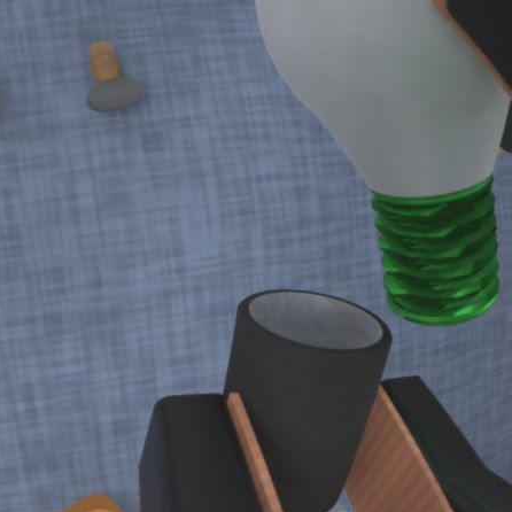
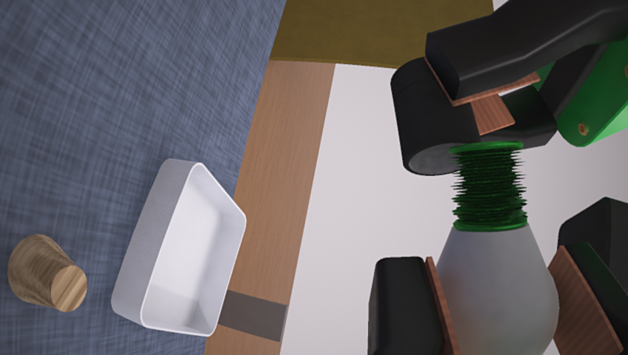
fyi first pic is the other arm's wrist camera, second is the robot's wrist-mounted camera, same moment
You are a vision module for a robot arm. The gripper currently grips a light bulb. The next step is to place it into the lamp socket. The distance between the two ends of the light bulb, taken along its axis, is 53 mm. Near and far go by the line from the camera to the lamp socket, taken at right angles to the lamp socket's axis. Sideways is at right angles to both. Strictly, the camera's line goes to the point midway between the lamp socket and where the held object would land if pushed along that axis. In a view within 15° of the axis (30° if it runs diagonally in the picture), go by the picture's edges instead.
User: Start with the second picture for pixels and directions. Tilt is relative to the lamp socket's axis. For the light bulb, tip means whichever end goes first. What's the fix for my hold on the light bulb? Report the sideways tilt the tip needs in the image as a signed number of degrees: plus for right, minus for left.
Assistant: -7.6°
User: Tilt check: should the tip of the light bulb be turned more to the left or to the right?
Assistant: left
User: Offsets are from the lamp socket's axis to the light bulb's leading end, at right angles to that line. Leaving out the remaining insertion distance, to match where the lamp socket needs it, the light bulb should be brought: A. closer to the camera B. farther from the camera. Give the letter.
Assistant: B
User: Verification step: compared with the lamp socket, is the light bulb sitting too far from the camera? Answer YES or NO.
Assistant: NO
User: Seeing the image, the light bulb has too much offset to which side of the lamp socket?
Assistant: The right
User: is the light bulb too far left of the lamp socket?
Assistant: no
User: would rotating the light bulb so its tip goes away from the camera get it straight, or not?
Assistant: yes
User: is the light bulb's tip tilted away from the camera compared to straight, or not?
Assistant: no
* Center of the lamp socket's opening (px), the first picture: [316, 317]
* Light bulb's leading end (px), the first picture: [442, 294]
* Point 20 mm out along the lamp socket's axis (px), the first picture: [339, 162]
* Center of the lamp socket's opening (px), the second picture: [443, 160]
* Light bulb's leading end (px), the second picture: [485, 144]
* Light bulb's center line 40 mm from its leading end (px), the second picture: [487, 325]
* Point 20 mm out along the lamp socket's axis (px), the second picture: [456, 236]
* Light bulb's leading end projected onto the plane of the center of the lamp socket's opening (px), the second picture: [480, 124]
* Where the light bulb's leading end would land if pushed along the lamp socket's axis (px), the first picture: [433, 329]
